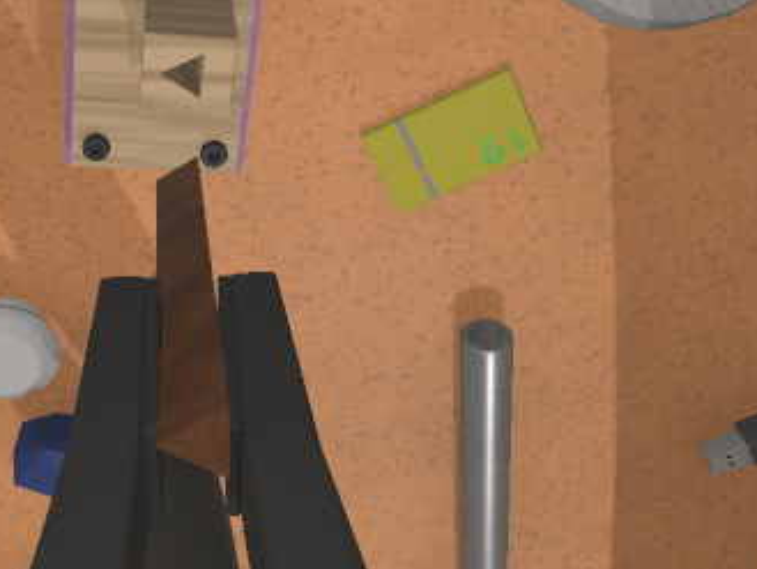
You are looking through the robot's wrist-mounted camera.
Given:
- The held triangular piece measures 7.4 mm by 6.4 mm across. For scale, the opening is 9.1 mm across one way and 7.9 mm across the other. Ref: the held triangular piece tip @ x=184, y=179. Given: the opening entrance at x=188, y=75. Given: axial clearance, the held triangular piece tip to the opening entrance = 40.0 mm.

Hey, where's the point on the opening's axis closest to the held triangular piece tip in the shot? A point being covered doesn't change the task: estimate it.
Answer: x=194, y=185

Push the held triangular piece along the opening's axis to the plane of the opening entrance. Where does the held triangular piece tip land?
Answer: x=180, y=70

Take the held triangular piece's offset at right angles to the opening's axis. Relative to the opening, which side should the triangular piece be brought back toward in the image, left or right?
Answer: Right

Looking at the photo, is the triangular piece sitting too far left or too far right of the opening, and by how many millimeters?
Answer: Too far left, 1 mm

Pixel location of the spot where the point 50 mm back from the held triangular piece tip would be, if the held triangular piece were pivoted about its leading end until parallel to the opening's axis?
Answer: x=193, y=413

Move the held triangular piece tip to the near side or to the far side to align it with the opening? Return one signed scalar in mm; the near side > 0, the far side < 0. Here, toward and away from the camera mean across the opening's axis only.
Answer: -1

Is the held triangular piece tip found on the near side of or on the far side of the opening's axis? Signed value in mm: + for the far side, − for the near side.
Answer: -1

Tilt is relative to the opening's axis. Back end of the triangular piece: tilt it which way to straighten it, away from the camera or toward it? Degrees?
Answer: Away from the camera, 11°

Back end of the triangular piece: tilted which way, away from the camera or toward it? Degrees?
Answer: Toward the camera, 11°

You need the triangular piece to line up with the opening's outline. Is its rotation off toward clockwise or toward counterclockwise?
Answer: It's off toward counterclockwise.

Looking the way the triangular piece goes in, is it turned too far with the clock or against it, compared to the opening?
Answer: Against it

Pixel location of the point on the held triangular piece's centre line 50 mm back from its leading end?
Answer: x=196, y=335

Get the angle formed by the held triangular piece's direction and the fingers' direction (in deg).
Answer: 19°
